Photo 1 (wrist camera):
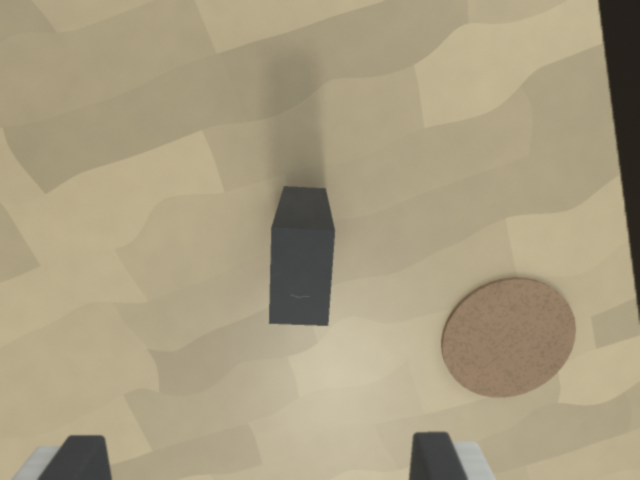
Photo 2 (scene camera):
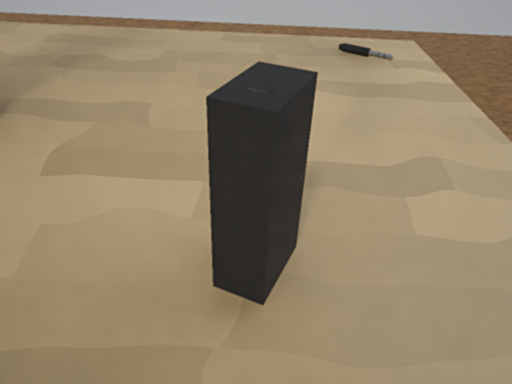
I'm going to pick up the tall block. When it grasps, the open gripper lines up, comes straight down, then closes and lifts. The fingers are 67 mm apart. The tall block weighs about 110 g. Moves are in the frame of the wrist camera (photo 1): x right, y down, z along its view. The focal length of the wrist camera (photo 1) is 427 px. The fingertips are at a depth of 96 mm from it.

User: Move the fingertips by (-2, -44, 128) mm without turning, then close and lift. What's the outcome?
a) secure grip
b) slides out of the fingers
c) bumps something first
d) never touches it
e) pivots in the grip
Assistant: a

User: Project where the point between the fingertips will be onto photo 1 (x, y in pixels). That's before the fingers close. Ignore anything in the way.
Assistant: (291, 252)

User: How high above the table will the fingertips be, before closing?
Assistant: 58 mm

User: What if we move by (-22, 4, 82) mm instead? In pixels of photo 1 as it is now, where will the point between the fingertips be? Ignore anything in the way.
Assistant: (235, 369)

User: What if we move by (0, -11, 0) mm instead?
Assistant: (261, 415)

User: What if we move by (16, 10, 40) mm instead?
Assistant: (329, 427)

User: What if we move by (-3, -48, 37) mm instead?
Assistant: (269, 247)

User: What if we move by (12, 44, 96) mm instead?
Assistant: (316, 450)

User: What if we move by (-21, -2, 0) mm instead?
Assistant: (170, 454)
